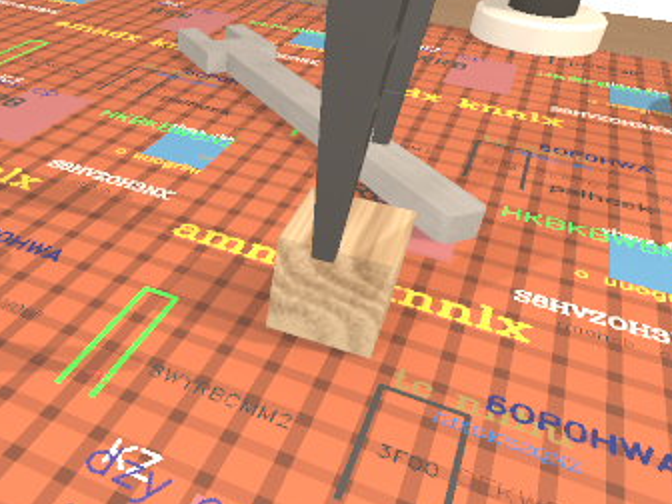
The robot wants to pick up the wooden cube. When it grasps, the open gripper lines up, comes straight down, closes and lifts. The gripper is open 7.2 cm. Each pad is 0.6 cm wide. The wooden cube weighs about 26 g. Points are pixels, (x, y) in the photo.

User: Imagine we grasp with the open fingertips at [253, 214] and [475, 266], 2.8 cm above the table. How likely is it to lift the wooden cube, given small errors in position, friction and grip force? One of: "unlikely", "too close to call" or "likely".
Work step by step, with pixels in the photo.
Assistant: Way in: clear.
The fingers overlap it by 0.8 cm from their tips.
Width at the pads: 3.5 cm
Once gripped, the pads press on it head-on.
Weight: about 26 g
Center of mass: [340, 270], 0.5 cm horizontally from the middle of where it's gripped
The pads can hold that.
Answer: likely
